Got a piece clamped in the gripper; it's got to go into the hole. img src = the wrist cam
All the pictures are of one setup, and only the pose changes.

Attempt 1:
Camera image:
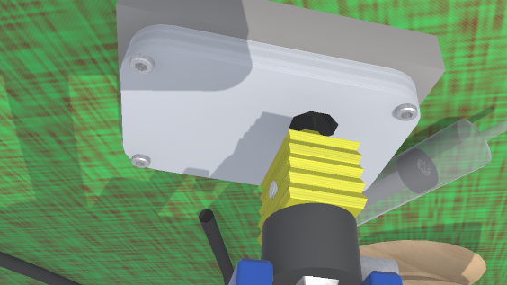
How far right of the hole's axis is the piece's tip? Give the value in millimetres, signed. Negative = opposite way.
-1.9
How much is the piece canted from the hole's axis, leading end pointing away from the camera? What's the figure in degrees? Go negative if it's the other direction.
1.2
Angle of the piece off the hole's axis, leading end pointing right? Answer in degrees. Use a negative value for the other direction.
-2.3
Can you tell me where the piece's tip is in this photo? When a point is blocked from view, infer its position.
[306, 139]
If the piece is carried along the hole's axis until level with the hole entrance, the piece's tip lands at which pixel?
[306, 116]
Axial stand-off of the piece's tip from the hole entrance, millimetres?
7.3 mm

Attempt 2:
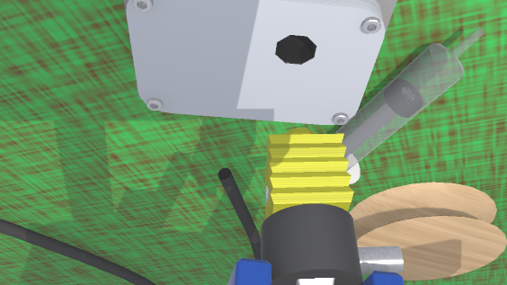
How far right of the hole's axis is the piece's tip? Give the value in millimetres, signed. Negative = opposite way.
0.6
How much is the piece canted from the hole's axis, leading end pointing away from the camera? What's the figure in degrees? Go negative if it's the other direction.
-2.4
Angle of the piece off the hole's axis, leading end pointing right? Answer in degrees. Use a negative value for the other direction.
-3.5
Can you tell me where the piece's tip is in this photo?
[299, 137]
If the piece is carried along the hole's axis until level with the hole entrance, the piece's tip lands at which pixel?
[297, 40]
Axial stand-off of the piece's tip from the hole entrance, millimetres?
36.7 mm

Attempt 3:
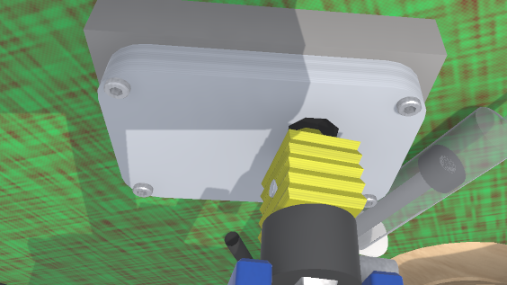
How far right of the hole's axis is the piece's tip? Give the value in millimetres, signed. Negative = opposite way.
-1.4
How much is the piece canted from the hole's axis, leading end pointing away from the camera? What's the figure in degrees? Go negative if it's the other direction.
-1.3
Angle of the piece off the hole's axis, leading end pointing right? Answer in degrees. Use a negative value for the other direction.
0.7
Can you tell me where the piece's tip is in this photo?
[307, 137]
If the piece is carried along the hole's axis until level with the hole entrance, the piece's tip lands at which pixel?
[307, 136]
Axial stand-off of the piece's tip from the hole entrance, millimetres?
0.3 mm

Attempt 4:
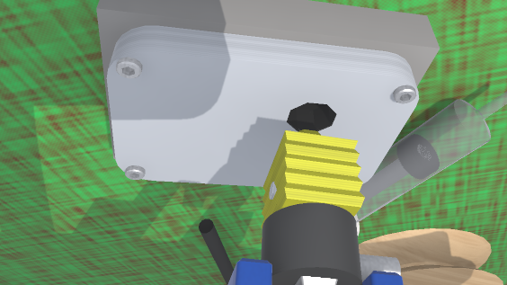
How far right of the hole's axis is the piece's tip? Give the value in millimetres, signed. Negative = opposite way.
-1.9
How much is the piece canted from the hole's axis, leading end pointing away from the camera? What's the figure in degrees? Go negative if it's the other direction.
0.6
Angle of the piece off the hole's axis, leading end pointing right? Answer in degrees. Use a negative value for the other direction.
2.9
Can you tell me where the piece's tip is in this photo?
[306, 139]
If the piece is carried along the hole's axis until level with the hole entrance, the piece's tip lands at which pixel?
[304, 118]
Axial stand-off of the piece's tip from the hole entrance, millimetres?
6.7 mm

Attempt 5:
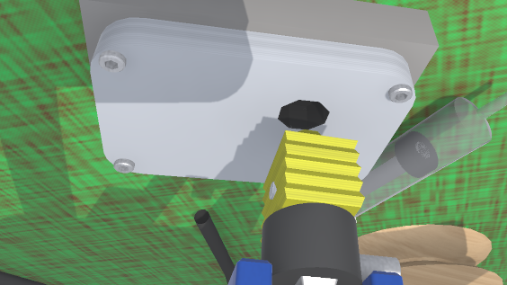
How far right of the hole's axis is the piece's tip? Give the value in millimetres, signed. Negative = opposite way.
0.4
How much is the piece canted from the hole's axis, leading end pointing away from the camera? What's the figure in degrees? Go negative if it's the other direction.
2.2
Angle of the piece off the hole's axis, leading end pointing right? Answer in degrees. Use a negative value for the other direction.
1.3
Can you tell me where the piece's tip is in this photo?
[306, 139]
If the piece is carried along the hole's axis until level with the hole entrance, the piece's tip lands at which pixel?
[305, 124]
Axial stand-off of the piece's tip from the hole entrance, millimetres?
4.8 mm

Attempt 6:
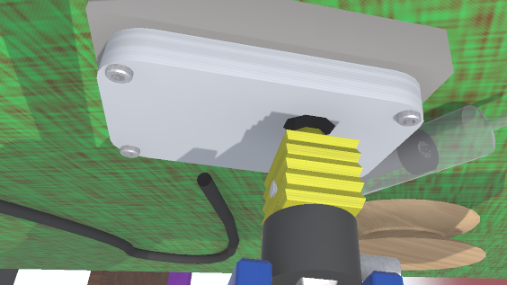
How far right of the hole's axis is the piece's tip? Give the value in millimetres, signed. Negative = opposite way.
-0.2
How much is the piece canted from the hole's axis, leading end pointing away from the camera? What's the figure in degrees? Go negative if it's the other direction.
8.9
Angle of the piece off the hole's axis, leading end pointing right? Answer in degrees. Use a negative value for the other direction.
-2.2
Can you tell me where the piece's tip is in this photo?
[308, 136]
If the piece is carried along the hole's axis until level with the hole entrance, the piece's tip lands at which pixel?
[308, 127]
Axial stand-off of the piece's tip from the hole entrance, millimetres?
2.6 mm

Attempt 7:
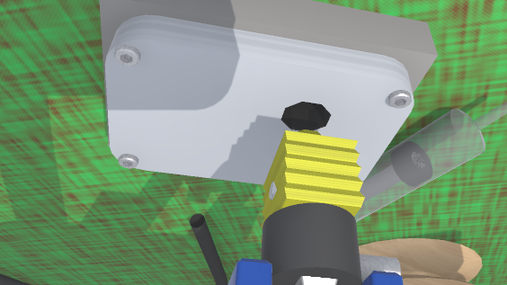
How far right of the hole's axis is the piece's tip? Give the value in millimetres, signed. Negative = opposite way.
0.0
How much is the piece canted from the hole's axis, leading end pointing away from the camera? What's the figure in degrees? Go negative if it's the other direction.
0.0
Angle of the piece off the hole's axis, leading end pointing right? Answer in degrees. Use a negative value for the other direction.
0.0
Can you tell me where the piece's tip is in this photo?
[306, 139]
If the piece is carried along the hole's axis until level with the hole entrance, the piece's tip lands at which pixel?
[305, 117]
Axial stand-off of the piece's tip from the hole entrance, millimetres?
7.2 mm

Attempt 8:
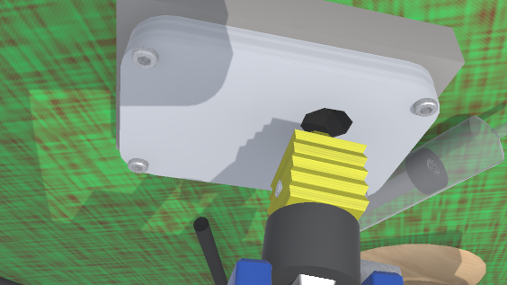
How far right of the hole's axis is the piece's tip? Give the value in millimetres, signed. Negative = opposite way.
-2.7
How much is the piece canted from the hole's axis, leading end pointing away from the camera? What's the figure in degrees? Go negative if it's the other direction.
1.8
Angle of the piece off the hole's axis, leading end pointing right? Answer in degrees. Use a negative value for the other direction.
4.7
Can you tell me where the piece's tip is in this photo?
[316, 141]
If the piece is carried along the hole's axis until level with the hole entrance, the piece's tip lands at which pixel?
[316, 130]
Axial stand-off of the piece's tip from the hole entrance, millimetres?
3.4 mm
